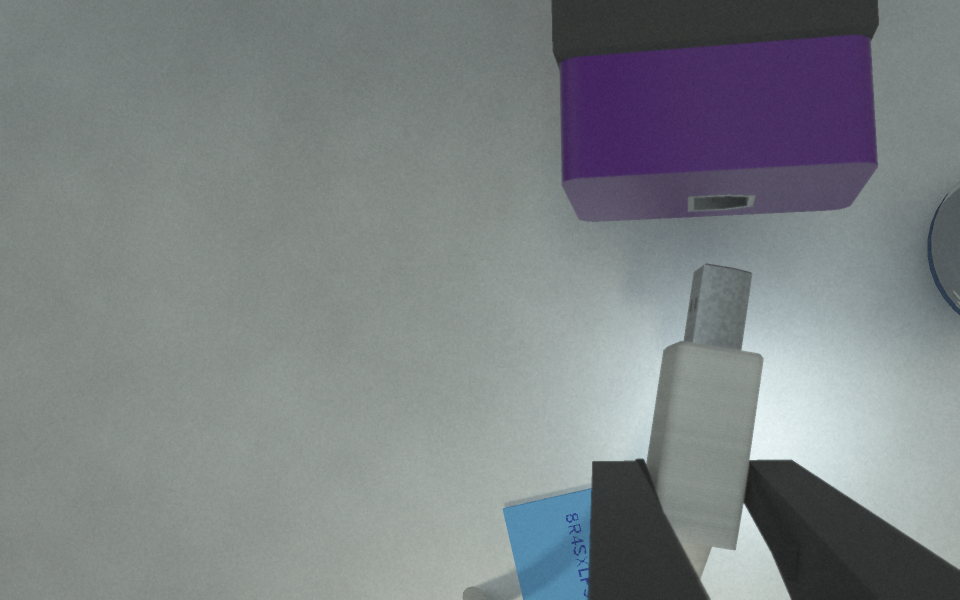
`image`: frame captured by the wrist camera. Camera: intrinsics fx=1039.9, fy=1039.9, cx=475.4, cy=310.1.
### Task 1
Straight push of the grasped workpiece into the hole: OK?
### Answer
Not yet. Tilt the grasped workpiece's back end 10° right, pivoting on its tip. Turn it 10° counterclockwise, as seen from its back end. Then push it straight in.
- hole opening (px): (720, 202)
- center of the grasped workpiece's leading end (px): (723, 270)
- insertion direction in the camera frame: [-0.01, -0.99, 0.12]
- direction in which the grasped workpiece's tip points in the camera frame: [0.17, -0.98, 0.10]
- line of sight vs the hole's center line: 77°
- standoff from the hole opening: 10.3 mm
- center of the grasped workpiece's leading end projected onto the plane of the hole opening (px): (720, 202)
